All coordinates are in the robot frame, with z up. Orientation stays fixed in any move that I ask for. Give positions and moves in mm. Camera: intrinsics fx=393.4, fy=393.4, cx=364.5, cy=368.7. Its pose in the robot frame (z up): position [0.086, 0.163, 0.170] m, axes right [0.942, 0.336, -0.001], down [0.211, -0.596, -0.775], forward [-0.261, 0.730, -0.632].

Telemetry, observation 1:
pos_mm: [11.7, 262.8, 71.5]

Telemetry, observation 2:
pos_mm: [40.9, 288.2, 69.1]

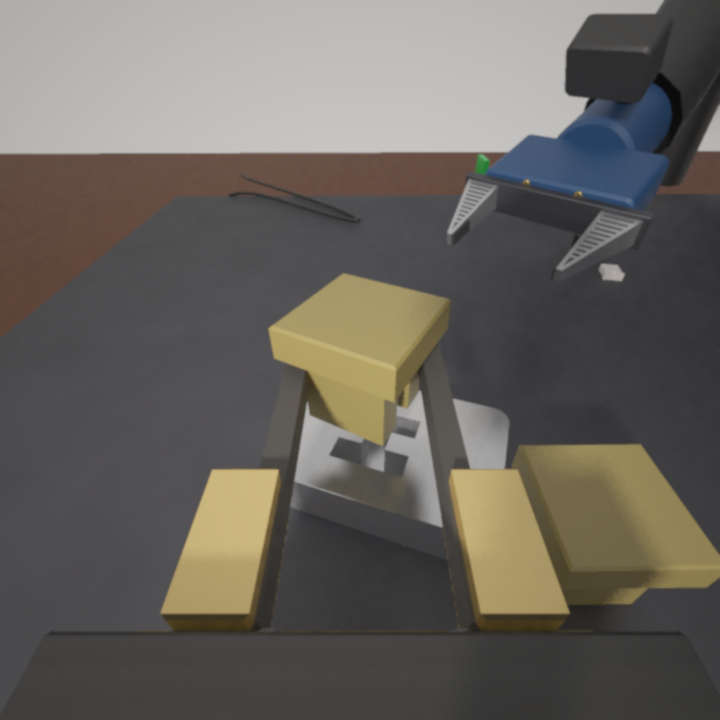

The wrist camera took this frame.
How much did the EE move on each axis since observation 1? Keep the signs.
[29.2, 25.4, -2.4]
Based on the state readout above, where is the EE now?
[40.9, 288.2, 69.1]
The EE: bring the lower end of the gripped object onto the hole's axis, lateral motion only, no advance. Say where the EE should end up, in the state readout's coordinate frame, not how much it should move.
[45.0, 292.8, 69.1]
